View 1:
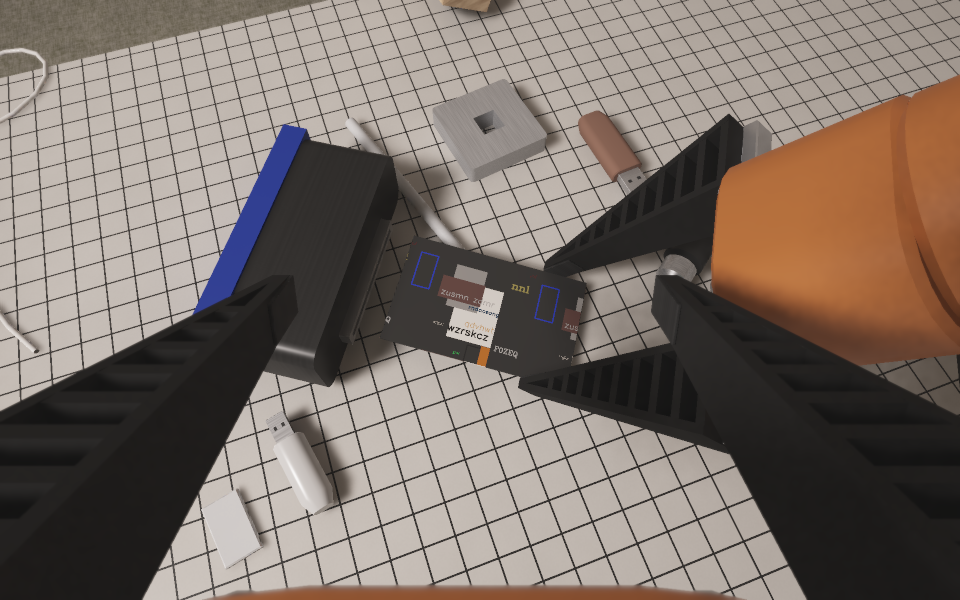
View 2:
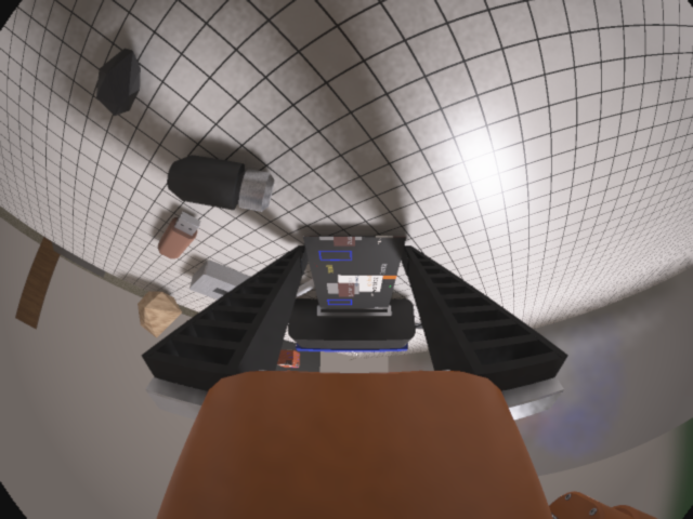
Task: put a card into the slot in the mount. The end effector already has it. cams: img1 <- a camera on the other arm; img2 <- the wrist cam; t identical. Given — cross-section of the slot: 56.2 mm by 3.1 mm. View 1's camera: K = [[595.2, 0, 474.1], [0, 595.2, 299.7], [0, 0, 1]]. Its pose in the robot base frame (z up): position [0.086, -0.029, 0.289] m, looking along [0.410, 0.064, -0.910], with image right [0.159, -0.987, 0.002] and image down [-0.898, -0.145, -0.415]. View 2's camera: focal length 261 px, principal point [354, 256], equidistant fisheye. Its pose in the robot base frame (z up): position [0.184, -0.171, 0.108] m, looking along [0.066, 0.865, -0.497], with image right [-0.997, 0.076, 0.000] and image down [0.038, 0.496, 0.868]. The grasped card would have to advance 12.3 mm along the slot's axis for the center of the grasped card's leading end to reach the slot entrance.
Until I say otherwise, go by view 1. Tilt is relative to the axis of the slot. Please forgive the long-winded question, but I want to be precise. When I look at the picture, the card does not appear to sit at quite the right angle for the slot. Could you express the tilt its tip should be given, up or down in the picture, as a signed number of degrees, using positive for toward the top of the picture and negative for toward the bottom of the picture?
-3°

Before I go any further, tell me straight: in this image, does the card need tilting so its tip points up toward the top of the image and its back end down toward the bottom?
No

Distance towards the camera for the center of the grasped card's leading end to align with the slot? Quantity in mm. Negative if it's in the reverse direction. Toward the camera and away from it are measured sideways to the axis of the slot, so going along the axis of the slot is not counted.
-1

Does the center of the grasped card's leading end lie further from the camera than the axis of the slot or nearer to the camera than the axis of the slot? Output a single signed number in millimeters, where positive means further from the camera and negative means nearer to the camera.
-1

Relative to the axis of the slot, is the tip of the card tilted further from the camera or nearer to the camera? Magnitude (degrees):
Nearer, 6 degrees

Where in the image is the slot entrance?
[372, 280]

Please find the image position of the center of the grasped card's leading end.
[397, 284]

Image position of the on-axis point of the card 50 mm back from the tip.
[501, 313]

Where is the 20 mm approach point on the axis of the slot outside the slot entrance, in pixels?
[413, 289]

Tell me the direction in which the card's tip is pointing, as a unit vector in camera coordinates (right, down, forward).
[-0.96, -0.27, 0.00]

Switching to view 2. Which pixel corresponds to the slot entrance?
[354, 310]

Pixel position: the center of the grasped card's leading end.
[354, 307]

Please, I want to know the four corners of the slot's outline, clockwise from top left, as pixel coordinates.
[320, 308], [387, 308], [387, 312], [320, 312]

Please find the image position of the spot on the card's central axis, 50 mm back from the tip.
[354, 273]

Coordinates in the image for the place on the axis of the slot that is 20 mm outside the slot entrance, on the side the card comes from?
[354, 302]

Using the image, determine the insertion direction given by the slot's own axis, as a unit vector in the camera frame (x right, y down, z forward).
[0.00, 0.50, 0.87]

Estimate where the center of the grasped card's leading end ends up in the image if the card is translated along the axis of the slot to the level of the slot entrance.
[354, 312]

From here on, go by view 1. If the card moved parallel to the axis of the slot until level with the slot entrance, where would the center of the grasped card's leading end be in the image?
[372, 279]
